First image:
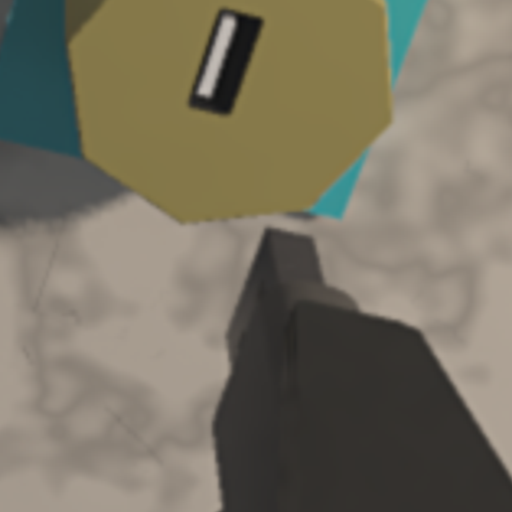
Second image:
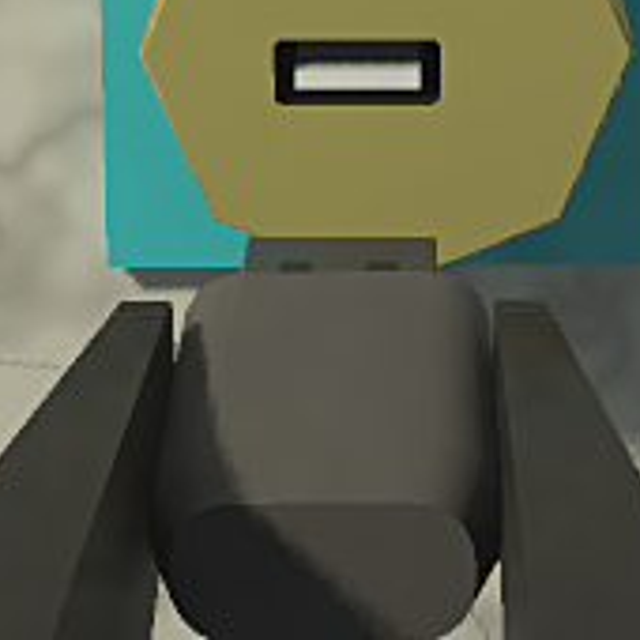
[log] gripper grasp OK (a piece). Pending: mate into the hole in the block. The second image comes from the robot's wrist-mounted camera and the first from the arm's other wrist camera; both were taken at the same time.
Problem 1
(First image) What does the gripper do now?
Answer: It's lined up and straight, so slide it straight in.
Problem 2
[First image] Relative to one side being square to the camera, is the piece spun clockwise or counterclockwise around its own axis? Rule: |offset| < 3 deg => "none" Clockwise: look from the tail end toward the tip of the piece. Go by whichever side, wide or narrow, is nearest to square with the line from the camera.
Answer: Clockwise
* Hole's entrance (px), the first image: (225, 63)
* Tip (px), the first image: (269, 286)
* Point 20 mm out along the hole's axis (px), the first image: (242, 154)
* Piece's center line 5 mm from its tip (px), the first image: (275, 320)
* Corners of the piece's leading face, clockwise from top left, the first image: (265, 224), (315, 235), (272, 347), (224, 336)
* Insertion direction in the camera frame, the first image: [0.00, -0.40, 0.92]
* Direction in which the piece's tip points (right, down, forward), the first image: [0.00, -0.40, 0.92]
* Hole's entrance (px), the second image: (357, 72)
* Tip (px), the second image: (341, 269)
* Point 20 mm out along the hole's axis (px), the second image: (352, 153)
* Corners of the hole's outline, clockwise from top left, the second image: (273, 39), (440, 38), (440, 104), (274, 105)
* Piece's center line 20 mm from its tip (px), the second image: (333, 392)
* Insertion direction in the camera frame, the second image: [0.02, -0.18, 0.98]
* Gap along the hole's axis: 43.4 mm
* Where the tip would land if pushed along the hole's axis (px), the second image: (354, 72)
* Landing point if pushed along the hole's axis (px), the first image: (225, 61)
